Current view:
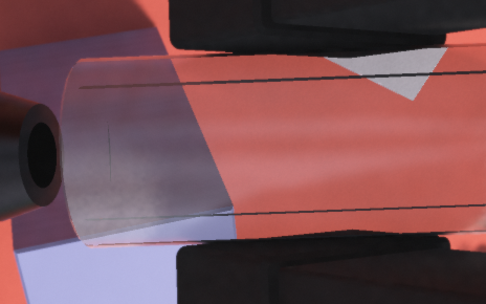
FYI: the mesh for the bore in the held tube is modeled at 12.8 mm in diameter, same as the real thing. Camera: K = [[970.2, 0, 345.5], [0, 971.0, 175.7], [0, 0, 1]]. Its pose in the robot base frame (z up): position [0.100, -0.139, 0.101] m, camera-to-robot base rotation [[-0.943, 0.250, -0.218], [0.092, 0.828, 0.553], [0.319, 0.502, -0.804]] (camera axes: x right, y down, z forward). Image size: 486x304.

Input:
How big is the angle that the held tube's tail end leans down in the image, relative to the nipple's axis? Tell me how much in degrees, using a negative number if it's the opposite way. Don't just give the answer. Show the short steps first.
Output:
Leading end at [87, 153]
30 mm back along its center line: [402, 141]
If it were straight, that would be at [402, 146]
The difference has a component of 4.8 px up in the image
At about 10.8 px/mm, that's 4.8 / 10.8 = 0.4 mm
Its tail end leans asin(0.4 / 30) = 1° that way, so its leading end points down in the image
Answer: -1

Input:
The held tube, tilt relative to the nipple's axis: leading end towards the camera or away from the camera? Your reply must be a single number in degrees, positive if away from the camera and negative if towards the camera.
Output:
-7

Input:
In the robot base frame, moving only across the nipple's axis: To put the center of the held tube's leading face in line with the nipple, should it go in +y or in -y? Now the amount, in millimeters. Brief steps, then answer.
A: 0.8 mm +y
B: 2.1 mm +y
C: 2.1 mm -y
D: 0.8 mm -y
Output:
Move down in the image ≈ 0.1 mm, along [0.22, 0.85, 0.49]
Move away from the camera ≈ -1.6 mm, along [-0.35, 0.53, -0.77]
y: 0.1 × 0.85 + -1.6 × 0.53 = -0.8 mm
Answer: D

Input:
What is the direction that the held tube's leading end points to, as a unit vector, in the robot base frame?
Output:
[0.95, -0.05, -0.31]

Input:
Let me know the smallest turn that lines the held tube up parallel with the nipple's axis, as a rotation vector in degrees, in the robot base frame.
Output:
[1, 6, 3]

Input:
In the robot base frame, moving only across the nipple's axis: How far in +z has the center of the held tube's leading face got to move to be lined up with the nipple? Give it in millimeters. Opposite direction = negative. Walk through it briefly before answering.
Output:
Move down in the image ≈ 0.1 mm, along [0.22, 0.85, 0.49]
Move away from the camera ≈ -1.6 mm, along [-0.35, 0.53, -0.77]
z: 0.1 × 0.49 + -1.6 × -0.77 = 1.3 mm
Answer: 1.3

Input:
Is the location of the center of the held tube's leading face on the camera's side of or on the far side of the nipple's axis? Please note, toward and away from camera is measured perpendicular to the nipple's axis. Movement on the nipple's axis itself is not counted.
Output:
far side

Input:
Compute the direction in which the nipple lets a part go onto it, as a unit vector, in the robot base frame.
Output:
[0.91, 0.00, -0.42]
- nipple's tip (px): [42, 155]
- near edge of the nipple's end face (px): [18, 155]
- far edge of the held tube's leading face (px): [111, 153]
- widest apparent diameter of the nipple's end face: 103 px
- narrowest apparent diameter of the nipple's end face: 46 px
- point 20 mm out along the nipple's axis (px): [250, 150]
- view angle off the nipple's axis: 65°
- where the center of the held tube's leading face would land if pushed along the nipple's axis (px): [50, 154]
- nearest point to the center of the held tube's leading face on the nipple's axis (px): [80, 154]
